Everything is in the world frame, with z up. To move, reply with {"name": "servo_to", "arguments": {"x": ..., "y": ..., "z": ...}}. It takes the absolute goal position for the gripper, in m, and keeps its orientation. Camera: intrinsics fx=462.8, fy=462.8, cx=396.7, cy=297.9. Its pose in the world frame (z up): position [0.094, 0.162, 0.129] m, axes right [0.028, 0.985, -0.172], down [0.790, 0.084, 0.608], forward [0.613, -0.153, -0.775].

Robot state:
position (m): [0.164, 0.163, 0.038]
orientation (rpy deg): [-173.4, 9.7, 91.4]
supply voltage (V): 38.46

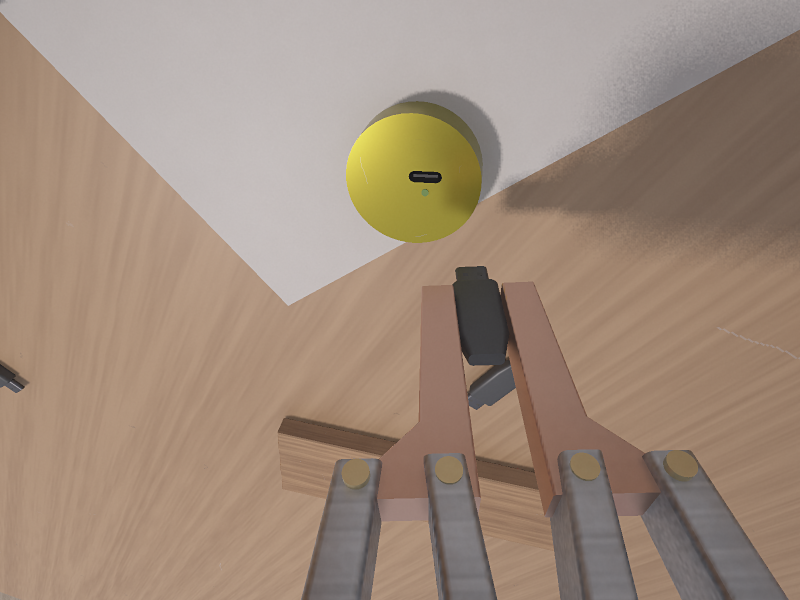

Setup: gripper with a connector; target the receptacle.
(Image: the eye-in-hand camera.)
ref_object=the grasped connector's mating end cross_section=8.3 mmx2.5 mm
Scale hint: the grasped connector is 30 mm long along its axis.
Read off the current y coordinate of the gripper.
0.163
